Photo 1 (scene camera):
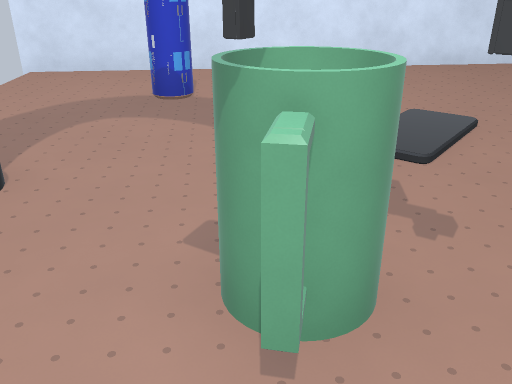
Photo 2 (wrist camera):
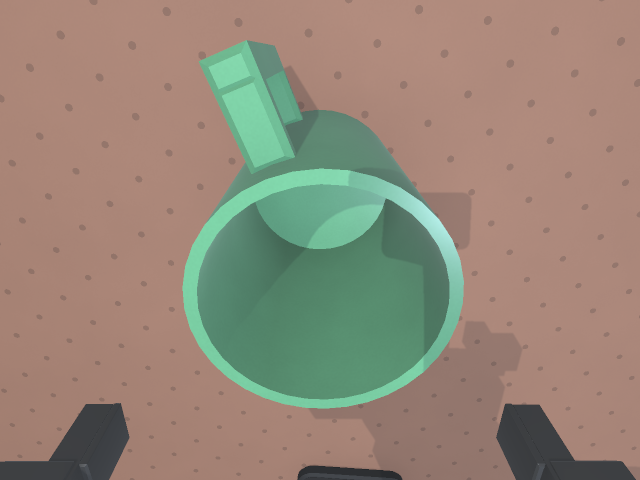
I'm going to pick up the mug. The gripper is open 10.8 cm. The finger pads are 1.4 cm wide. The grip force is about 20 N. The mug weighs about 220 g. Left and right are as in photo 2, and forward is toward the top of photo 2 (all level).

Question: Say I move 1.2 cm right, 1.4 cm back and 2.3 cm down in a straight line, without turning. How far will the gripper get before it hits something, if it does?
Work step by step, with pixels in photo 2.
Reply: Path of the gripper's tip: (313, 419) to (348, 394)
Height above the table: 10.3 cm to 8.0 cm
Nothing is in the way.
Answer: All the way
